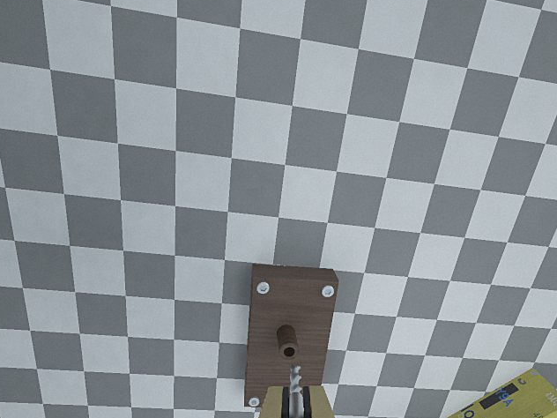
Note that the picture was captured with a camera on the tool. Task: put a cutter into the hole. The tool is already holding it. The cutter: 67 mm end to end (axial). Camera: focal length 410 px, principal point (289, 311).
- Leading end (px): (295, 367)
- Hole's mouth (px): (289, 352)
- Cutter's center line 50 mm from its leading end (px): (296, 411)
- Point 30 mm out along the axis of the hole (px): (295, 389)
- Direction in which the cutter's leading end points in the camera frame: [0.01, -0.20, 0.98]
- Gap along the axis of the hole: 5 mm
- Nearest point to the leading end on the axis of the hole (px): (290, 357)
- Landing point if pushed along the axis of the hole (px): (294, 361)

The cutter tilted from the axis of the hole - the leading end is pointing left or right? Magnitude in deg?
Right, 3 degrees

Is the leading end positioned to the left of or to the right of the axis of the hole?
Right

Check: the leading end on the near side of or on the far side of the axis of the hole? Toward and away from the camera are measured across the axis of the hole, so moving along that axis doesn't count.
Far side

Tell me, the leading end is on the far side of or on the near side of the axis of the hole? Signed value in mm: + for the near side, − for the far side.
-6

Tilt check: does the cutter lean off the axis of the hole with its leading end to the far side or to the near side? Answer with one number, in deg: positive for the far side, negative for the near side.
17
